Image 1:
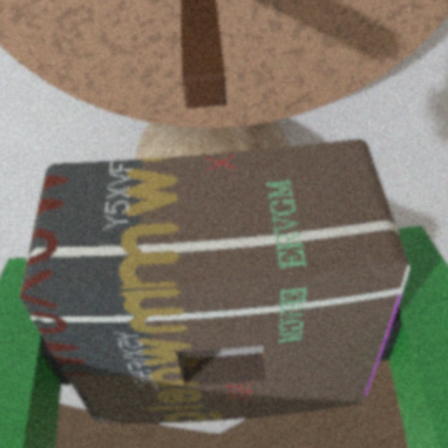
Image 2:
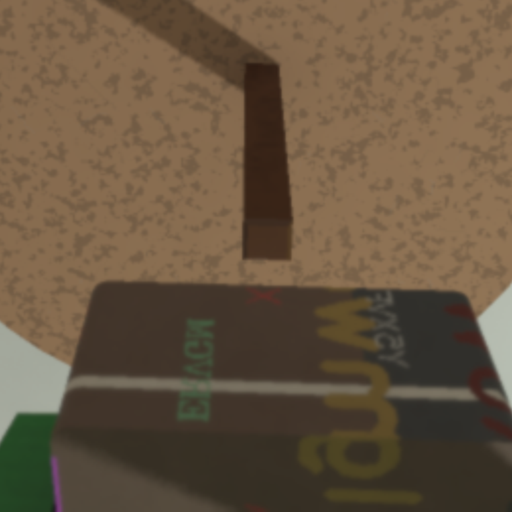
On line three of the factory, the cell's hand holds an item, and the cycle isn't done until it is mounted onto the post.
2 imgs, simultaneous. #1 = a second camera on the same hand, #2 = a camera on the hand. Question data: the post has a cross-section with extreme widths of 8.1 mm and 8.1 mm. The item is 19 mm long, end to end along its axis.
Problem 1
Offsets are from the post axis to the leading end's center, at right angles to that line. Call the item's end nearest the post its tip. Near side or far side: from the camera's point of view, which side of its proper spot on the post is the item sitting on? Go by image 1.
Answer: Far side
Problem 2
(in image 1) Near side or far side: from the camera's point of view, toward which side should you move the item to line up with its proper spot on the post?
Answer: Near side
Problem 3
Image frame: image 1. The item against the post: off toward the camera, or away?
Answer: away
